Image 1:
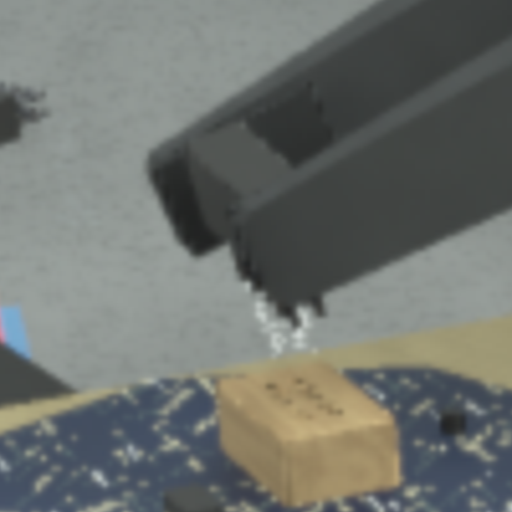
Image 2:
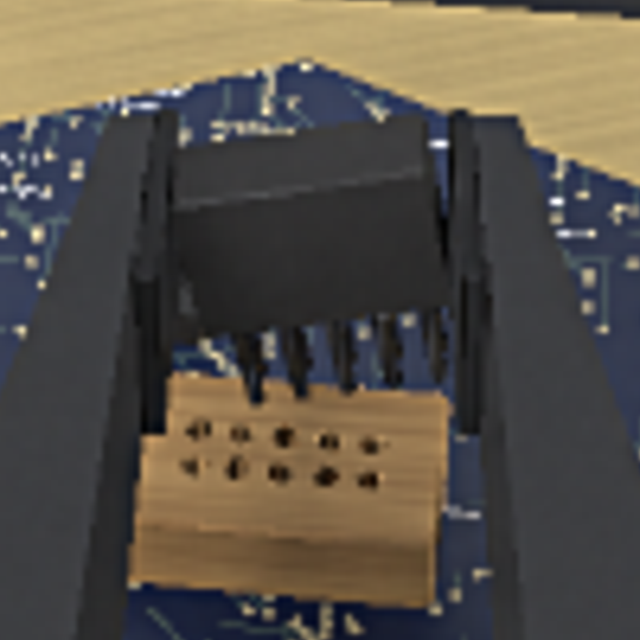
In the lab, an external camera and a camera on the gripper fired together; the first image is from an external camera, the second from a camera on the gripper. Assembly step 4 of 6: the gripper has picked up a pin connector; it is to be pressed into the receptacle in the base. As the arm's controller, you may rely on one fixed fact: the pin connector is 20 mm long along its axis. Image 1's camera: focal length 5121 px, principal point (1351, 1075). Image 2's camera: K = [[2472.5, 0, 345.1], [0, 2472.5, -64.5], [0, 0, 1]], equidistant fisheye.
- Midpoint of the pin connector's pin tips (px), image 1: (282, 296)
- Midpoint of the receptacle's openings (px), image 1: (303, 398)
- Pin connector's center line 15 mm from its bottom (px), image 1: (254, 197)
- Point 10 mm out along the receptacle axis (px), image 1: (294, 322)
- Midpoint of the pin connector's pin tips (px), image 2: (349, 374)
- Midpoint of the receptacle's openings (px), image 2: (283, 455)
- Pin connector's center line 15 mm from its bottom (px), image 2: (310, 216)
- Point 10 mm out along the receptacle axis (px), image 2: (280, 378)
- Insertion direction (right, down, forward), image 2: [0.00, 0.74, 0.67]
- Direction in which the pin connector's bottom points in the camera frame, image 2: [0.19, 0.86, 0.47]
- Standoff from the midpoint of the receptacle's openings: 11.8 mm
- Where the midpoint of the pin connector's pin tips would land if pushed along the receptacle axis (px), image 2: (349, 465)
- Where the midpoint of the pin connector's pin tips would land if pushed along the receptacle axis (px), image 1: (292, 385)
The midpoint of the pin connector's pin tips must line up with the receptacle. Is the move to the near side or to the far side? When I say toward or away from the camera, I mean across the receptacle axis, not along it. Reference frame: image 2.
Far side
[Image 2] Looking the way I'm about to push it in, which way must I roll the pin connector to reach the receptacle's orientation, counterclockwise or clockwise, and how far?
Clockwise, 6°.
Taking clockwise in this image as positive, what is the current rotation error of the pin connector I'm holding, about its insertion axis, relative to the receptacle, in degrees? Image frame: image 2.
-6°
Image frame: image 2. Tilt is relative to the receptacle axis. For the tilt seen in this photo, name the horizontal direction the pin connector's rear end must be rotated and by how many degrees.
Right, 10°
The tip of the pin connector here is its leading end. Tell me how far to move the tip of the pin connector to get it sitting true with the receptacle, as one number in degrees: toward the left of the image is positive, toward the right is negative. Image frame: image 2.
10°
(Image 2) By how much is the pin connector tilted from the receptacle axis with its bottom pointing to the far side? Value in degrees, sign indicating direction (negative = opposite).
-14
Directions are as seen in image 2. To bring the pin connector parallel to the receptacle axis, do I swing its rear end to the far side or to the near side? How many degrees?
14 degrees to the near side
